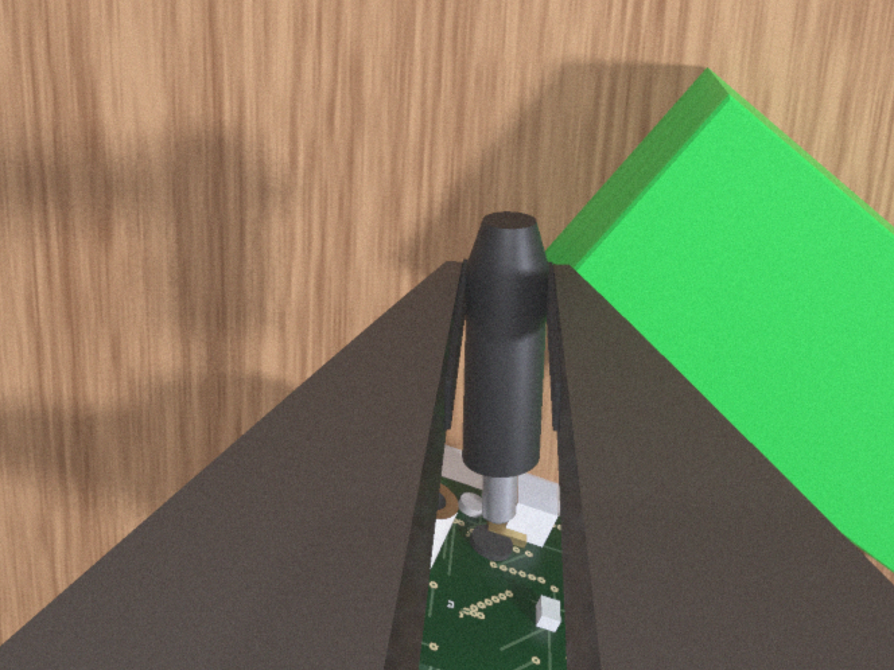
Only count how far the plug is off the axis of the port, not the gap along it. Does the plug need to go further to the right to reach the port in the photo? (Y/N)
N
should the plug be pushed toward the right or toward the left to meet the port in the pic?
toward the left
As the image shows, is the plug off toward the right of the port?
Yes
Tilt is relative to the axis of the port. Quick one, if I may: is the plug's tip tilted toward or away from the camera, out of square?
Away
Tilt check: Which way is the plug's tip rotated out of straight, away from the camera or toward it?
The tip is rotated 3° away from the camera.
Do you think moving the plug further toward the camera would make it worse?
Yes
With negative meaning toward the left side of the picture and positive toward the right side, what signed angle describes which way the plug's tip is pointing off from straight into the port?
+21°
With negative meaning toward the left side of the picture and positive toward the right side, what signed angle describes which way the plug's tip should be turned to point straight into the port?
-21°
